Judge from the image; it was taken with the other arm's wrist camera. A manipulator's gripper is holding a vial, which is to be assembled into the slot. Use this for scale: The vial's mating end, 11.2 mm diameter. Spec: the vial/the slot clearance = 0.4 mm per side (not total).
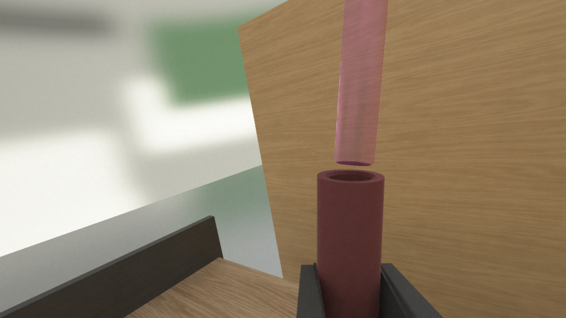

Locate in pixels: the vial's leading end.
(353, 163)
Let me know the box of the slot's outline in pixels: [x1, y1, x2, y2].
[328, 171, 371, 180]
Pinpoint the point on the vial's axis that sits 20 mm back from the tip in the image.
(359, 92)
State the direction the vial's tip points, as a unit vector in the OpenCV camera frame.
[-0.04, 0.99, 0.12]
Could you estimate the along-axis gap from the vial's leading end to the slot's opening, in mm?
3.1
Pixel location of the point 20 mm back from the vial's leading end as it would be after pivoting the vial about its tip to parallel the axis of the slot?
(355, 92)
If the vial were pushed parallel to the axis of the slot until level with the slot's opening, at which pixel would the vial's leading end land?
(353, 174)
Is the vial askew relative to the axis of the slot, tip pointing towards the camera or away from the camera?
Towards
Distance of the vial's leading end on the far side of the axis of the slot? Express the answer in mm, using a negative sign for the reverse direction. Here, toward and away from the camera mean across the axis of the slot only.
1.9
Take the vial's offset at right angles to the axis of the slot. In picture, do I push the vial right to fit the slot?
No
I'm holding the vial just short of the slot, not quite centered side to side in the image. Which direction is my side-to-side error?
Rightward.
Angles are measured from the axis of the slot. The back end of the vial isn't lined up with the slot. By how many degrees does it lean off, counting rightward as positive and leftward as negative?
+3.0°
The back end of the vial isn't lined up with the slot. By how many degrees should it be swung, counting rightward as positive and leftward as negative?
-3.0°
